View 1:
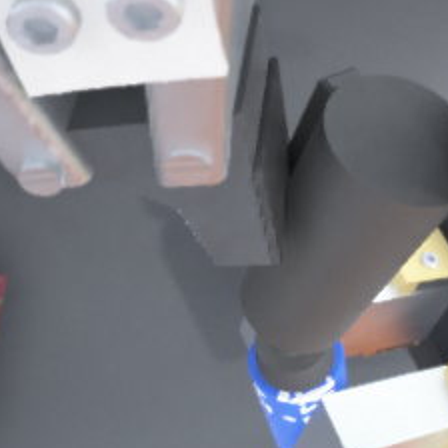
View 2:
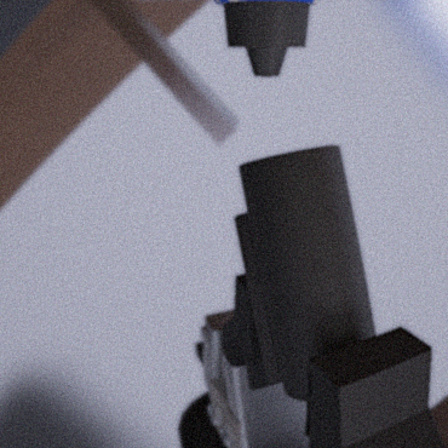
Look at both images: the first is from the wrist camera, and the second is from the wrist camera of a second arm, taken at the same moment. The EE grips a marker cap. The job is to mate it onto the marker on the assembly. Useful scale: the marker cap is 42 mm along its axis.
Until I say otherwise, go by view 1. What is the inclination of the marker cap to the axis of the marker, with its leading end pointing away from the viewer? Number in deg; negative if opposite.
8
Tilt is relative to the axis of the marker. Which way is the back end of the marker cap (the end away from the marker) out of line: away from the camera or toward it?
Toward it
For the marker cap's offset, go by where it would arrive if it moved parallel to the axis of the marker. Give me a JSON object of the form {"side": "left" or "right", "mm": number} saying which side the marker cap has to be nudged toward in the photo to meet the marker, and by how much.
{"side": "left", "mm": 2.3}
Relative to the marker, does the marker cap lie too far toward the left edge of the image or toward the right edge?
It lies too far toward the right edge.
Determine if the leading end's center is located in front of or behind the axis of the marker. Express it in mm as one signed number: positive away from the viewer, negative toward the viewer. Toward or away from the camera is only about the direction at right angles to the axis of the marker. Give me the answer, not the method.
-3.5
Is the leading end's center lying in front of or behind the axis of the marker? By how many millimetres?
in front, 3.5 mm
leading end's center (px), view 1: (297, 300)
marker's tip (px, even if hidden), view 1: (288, 325)
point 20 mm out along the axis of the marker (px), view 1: (274, 263)
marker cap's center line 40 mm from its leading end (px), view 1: (398, 145)
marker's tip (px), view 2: (266, 76)
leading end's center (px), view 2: (288, 155)
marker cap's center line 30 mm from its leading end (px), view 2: (321, 321)
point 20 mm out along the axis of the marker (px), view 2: (266, 187)
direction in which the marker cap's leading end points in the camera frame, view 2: [-0.19, -0.97, 0.15]
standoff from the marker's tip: 13.7 mm
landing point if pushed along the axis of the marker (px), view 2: (289, 76)
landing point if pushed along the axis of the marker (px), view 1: (305, 340)
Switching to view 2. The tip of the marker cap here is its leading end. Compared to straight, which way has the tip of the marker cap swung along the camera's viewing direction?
Away from the camera
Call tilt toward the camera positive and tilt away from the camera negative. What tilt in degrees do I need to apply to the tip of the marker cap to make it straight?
+18°
